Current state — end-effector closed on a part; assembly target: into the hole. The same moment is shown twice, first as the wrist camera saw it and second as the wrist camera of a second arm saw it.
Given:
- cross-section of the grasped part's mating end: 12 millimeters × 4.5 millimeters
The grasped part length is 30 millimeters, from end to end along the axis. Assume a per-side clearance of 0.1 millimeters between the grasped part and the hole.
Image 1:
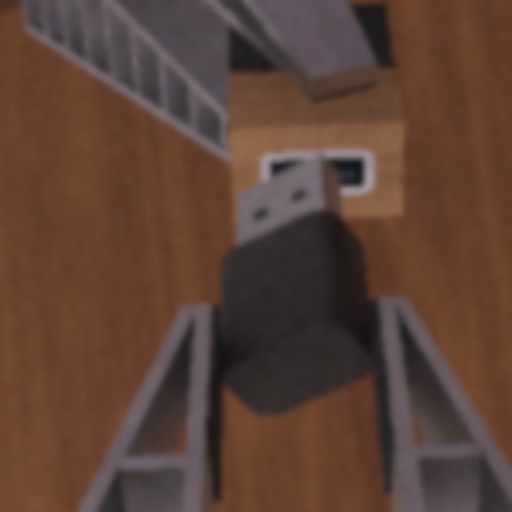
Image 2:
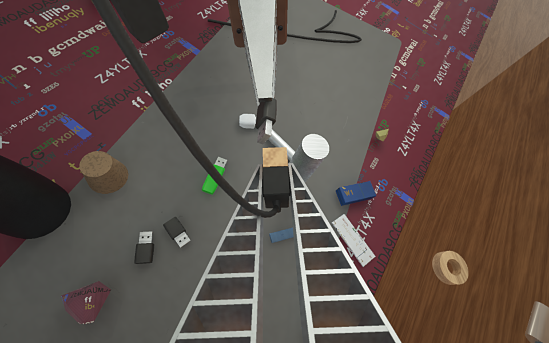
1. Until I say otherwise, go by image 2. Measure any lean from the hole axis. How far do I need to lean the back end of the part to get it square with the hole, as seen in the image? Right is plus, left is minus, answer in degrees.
-5°
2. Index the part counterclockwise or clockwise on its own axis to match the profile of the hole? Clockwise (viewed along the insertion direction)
clockwise
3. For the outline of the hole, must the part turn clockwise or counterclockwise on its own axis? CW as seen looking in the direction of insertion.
clockwise
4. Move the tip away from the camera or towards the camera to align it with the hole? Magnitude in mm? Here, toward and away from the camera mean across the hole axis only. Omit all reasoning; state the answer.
away, 3.7 mm
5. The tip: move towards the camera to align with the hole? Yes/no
no
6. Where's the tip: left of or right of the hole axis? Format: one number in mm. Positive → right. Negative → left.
-6.9
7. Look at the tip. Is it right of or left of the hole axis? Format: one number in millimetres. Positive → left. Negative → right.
+6.9
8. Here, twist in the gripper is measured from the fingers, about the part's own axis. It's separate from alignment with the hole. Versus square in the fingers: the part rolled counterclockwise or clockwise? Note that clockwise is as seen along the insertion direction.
counterclockwise
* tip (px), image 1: [288, 184]
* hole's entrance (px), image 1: [317, 173]
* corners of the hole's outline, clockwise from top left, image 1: [268, 159], [365, 156], [365, 186], [270, 190]
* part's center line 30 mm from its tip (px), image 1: [297, 370]
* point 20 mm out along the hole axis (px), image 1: [323, 271]
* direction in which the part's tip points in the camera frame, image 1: [-0.04, -0.71, 0.70]
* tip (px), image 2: [264, 139]
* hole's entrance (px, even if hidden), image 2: [275, 157]
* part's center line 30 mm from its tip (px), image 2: [267, 104]
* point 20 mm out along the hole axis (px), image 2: [274, 132]
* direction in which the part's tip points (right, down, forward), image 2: [-0.06, 0.88, -0.48]
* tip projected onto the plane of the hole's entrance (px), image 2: [264, 154]
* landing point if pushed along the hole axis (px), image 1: [285, 130]
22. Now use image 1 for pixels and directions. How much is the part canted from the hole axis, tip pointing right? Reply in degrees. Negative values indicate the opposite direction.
0
